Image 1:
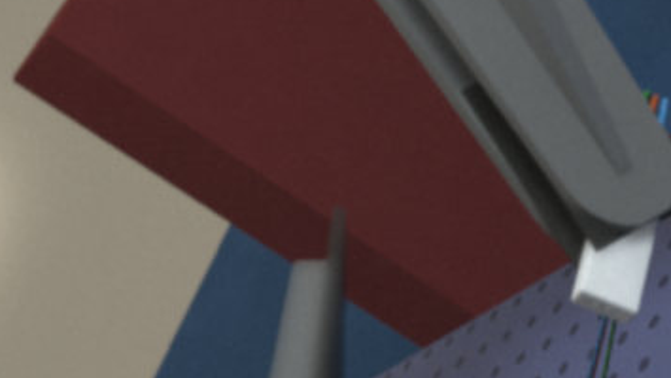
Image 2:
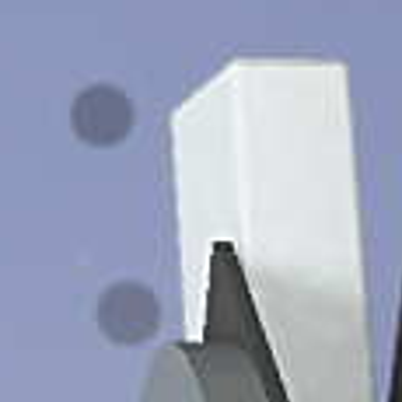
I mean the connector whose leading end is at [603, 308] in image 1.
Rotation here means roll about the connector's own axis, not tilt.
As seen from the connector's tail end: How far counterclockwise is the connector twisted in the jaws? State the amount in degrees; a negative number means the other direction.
-4.2

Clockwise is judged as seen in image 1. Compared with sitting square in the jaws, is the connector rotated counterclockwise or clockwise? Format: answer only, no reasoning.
Counterclockwise
